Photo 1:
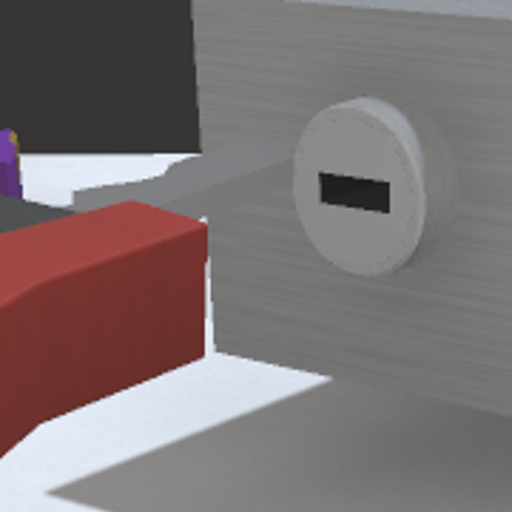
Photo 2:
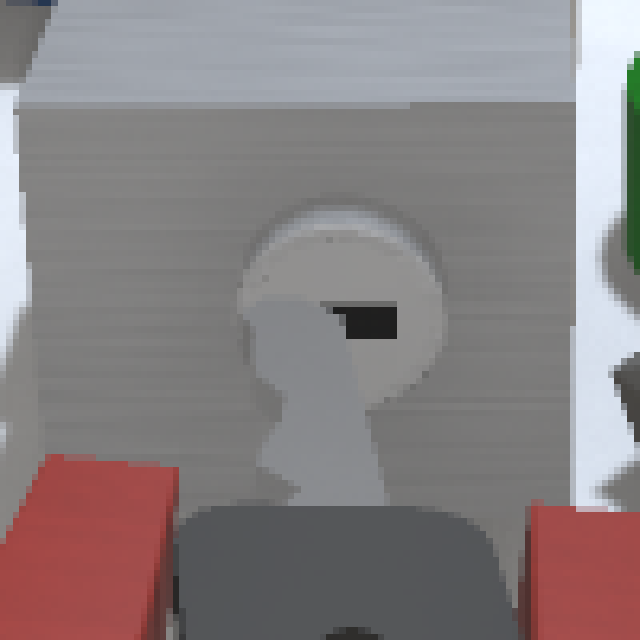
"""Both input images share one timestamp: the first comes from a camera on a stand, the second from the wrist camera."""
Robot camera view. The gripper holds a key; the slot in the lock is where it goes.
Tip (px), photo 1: (272, 156)
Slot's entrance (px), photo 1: (354, 192)
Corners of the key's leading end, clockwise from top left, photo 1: (262, 140), (284, 145), (283, 172), (261, 167)
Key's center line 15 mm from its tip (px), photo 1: (185, 187)
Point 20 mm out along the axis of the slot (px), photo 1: (217, 236)
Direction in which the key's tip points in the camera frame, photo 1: [0.56, -0.37, 0.74]
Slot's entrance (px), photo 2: (339, 321)
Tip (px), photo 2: (280, 312)
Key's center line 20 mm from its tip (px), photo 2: (305, 434)
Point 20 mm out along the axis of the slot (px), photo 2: (326, 444)
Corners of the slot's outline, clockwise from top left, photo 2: (282, 303), (395, 304), (396, 338), (284, 337)
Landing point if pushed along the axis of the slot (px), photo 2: (286, 271)
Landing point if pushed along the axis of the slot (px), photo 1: (320, 142)
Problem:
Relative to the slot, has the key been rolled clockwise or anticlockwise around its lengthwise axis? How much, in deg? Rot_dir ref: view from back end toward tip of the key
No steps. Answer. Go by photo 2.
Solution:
6° clockwise
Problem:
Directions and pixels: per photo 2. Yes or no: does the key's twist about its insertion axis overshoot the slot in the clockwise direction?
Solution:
Yes
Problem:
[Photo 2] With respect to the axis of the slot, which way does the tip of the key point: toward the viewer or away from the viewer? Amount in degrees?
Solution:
2° away
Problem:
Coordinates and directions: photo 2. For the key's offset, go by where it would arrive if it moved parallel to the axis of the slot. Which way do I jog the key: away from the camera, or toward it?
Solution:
away
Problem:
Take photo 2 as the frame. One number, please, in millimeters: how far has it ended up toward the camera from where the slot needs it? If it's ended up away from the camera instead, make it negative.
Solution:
+3.9 mm
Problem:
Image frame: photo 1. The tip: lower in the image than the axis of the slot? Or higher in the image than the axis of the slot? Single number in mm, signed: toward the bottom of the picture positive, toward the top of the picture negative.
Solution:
-5.7
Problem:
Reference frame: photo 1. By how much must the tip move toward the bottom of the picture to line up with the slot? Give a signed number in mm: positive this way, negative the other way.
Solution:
5.7
